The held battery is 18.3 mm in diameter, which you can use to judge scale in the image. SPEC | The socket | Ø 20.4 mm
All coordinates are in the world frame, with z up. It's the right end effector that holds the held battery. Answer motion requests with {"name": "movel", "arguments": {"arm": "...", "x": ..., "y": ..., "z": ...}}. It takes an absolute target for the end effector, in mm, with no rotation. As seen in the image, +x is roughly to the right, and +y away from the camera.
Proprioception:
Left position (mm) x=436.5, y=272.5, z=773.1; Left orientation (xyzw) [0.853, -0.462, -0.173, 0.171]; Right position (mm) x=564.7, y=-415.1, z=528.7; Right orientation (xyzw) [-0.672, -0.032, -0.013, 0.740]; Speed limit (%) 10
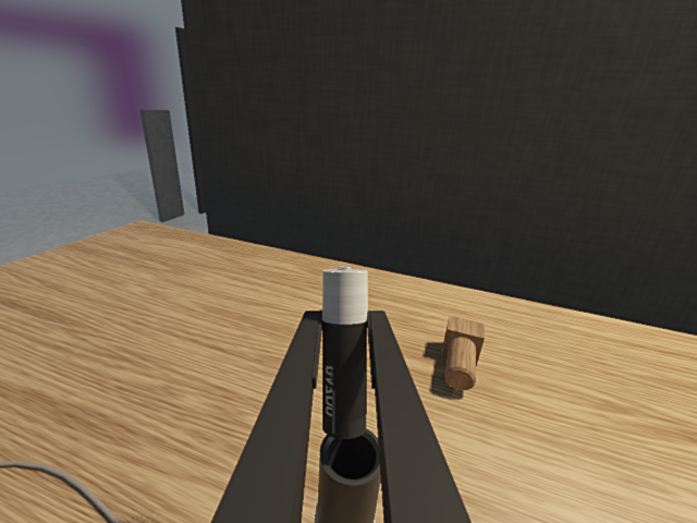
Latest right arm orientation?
[-0.672, -0.032, -0.013, 0.740]

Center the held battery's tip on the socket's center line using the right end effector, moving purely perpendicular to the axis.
{"name": "movel", "arguments": {"arm": "right", "x": 568.5, "y": -419.6, "z": 528.7}}
